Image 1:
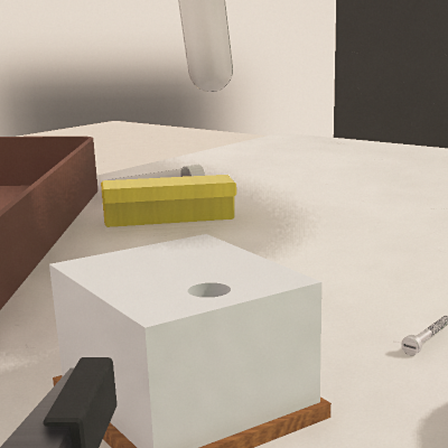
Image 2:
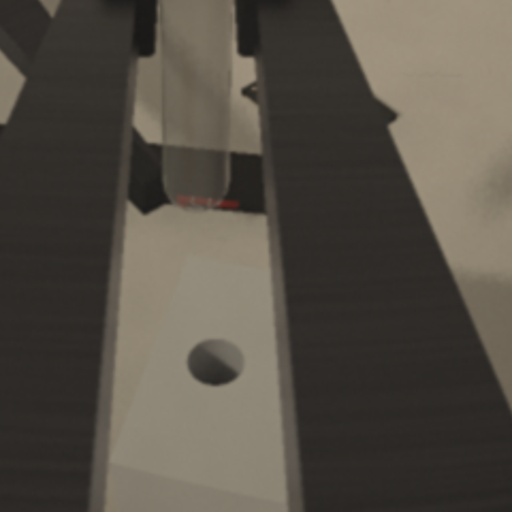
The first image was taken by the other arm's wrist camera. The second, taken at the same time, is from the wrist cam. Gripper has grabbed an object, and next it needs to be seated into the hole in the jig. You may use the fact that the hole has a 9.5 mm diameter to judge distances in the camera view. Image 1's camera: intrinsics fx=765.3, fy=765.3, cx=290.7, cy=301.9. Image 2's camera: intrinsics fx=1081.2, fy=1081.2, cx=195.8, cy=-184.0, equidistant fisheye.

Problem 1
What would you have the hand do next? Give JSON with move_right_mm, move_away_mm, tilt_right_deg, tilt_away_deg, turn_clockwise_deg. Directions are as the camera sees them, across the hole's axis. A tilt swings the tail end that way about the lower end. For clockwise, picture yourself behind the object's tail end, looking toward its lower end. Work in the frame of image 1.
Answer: {"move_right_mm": -2.4, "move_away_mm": 1.8, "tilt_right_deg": 6, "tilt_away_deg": 5, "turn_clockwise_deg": 0}
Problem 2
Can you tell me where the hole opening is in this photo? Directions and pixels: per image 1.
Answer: (209, 289)
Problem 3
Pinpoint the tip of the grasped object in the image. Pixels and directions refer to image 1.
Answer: (213, 91)
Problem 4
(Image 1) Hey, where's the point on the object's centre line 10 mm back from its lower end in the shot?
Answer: (206, 38)
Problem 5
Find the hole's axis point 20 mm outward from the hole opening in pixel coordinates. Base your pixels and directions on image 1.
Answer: (205, 200)
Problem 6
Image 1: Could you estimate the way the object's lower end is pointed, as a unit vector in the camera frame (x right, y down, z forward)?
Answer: [0.08, 0.89, 0.45]
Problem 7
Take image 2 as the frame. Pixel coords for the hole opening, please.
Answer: (215, 362)
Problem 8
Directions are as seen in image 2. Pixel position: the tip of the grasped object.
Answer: (196, 203)
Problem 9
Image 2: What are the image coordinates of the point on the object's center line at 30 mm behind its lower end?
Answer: (196, 21)
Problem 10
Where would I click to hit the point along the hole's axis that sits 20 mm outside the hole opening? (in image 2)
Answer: (216, 294)
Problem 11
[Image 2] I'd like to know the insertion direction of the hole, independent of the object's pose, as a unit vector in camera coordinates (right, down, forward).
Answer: [0.00, 0.87, 0.49]
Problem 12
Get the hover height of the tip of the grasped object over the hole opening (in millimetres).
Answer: 42.3 mm
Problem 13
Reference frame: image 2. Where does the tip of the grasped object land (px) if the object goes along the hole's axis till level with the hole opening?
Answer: (197, 363)
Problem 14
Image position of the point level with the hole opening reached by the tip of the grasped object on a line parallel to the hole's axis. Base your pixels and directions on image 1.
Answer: (220, 292)
